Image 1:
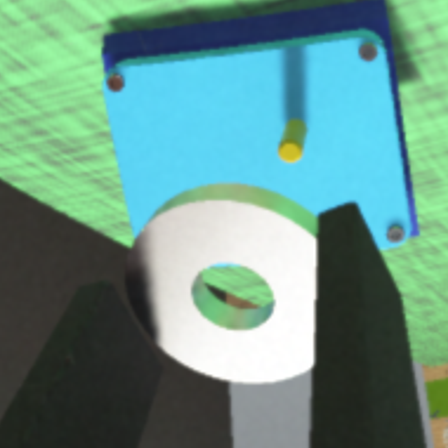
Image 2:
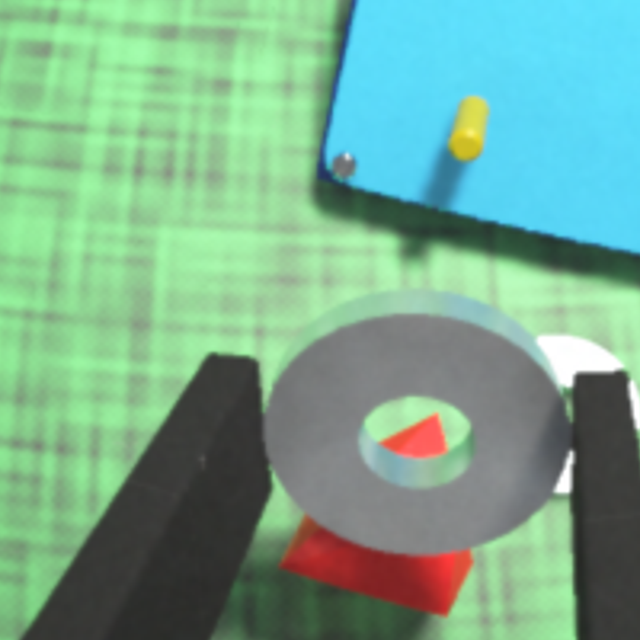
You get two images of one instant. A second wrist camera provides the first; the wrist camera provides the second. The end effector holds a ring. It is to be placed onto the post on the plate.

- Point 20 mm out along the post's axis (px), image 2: (458, 184)
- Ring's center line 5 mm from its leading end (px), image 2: (417, 434)
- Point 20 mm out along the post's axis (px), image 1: (284, 175)
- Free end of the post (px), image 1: (290, 152)
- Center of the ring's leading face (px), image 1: (241, 276)
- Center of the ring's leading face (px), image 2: (417, 413)
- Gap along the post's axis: 88.3 mm
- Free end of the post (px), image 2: (465, 147)

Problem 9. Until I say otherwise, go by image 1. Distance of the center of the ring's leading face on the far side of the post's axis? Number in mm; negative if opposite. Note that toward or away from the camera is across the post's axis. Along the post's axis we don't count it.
-3.9
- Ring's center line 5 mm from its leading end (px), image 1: (235, 291)

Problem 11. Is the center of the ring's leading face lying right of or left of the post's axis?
Left

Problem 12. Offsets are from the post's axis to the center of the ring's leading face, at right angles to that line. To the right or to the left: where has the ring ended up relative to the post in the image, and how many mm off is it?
To the left, 2.8 mm

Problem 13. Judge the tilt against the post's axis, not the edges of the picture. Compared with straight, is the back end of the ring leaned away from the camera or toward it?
Away from the camera

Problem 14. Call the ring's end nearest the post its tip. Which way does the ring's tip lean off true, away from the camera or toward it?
Toward
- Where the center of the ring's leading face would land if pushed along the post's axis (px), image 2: (465, 168)
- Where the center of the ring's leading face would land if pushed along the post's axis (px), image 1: (284, 137)
